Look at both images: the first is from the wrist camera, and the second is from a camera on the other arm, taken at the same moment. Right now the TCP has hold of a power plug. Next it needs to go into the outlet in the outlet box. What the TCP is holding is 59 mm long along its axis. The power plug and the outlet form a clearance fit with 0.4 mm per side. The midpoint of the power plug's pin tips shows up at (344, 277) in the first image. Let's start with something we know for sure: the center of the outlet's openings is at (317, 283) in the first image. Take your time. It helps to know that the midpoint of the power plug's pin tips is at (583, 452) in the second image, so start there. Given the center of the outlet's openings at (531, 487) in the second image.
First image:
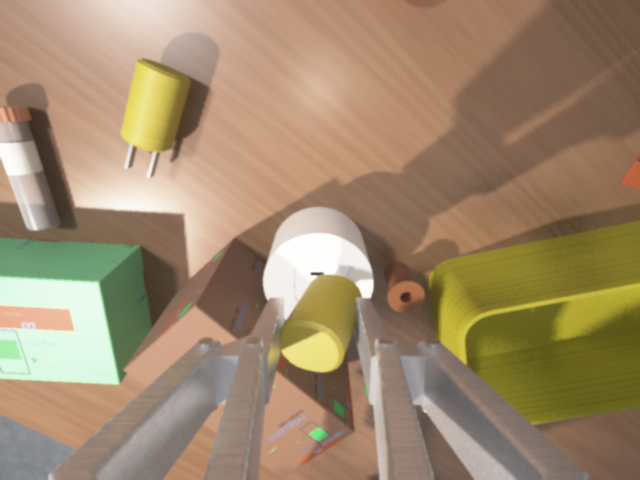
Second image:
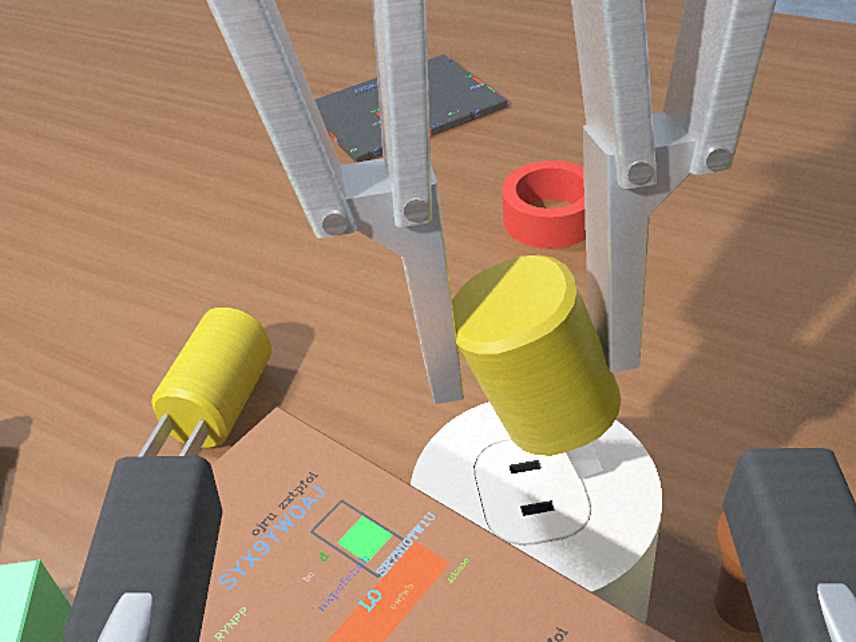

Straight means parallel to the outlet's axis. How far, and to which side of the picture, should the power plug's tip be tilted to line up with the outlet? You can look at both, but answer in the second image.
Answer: 16° to the left
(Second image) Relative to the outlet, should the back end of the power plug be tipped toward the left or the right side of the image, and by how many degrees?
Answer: Toward the right side, 16 degrees
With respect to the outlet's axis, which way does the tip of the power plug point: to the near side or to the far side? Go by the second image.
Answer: far side
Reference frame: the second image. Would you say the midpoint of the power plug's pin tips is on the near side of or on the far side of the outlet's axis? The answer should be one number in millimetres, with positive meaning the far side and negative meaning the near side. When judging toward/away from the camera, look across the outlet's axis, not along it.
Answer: 9.2
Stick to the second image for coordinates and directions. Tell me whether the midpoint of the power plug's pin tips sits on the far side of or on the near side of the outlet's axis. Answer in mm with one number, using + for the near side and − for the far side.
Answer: -9.2
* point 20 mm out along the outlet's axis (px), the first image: (317, 304)
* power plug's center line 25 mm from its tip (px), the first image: (331, 302)
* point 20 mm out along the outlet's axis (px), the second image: (529, 434)
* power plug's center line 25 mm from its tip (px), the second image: (555, 394)
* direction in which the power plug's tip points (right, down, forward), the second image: [0.38, 0.64, 0.67]
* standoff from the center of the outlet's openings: 2.4 mm
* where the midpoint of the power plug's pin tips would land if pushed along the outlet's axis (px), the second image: (583, 458)
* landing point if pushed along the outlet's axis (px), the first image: (344, 275)
